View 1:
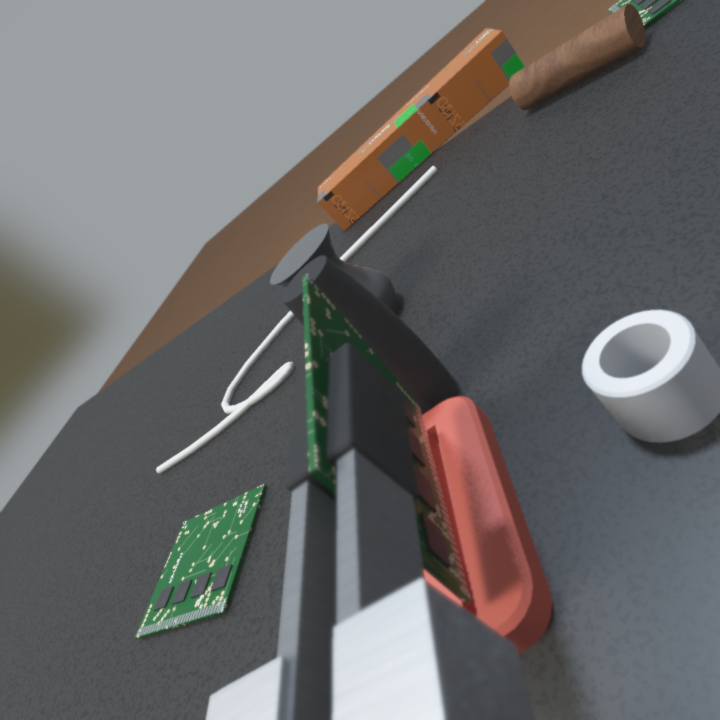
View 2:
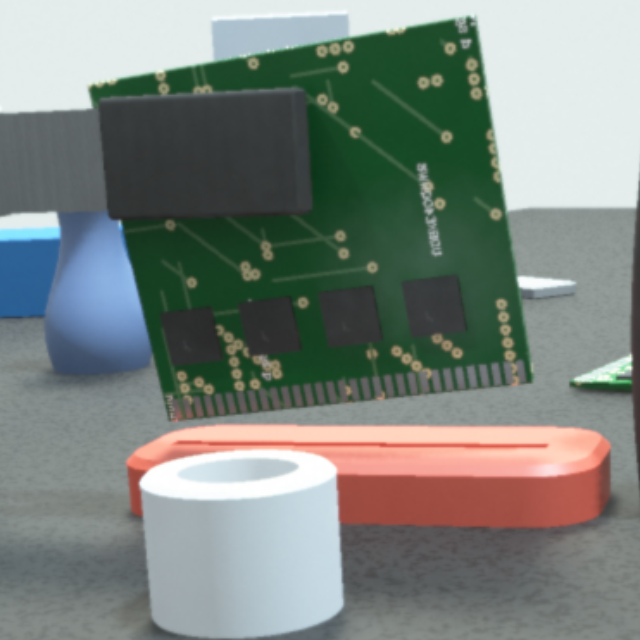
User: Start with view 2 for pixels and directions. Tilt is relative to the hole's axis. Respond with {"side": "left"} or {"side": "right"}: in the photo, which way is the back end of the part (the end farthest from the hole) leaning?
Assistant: {"side": "left"}
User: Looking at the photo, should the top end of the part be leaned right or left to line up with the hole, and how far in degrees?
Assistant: Right, 8°
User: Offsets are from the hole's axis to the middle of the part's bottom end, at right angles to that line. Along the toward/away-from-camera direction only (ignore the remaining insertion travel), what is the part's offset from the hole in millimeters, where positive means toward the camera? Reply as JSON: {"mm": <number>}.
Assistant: {"mm": 2.4}
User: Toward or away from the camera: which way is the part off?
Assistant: Toward the camera
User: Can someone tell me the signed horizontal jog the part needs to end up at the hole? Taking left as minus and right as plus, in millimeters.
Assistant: +1.2 mm
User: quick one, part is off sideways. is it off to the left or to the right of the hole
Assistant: to the left
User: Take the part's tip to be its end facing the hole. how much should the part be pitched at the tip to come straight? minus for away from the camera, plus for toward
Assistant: +6°
